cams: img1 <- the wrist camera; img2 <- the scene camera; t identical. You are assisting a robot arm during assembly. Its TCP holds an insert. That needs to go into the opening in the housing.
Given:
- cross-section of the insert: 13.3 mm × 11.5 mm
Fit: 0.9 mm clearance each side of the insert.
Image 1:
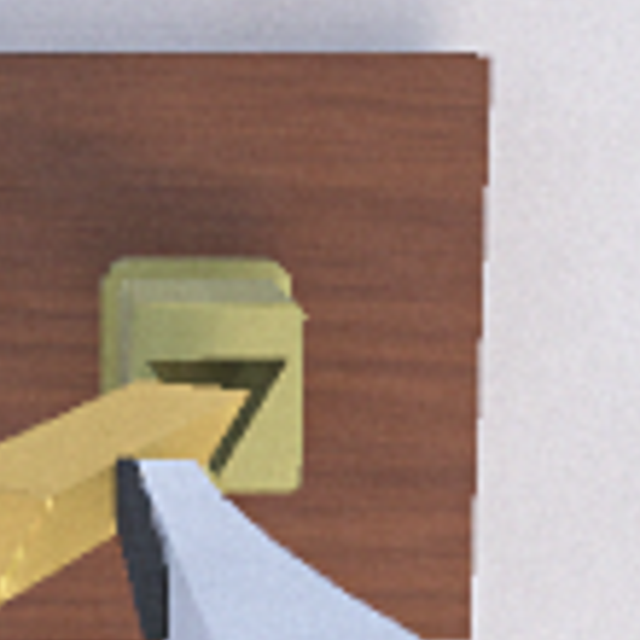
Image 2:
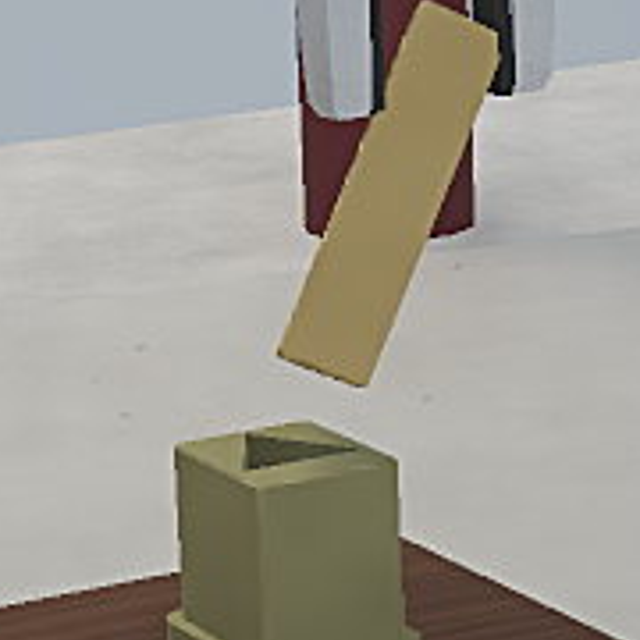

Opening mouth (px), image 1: (217, 399)
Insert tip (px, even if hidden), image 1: (194, 418)
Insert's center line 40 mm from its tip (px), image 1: (23, 510)
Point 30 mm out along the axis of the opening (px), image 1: (252, 456)
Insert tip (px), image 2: (306, 367)
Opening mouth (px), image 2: (283, 451)
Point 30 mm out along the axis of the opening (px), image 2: (273, 210)
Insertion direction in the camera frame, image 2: [0.08, 0.98, 0.20]
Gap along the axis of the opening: 10.0 mm
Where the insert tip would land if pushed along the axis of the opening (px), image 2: (309, 446)
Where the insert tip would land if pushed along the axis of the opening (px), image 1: (185, 401)
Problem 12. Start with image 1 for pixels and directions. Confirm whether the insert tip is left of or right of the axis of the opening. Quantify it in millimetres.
Left, 3.7 mm
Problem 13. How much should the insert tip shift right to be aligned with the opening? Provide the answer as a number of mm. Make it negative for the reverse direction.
3.7
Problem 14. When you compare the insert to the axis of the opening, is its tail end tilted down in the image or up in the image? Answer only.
Down
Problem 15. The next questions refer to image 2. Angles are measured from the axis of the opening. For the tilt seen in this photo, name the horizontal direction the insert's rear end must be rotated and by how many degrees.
Left, 24.1°
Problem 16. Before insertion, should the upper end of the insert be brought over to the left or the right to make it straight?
left
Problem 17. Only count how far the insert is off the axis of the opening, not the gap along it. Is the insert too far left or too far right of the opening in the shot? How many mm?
Right, 3.1 mm
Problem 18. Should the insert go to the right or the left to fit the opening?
It should go to the left.
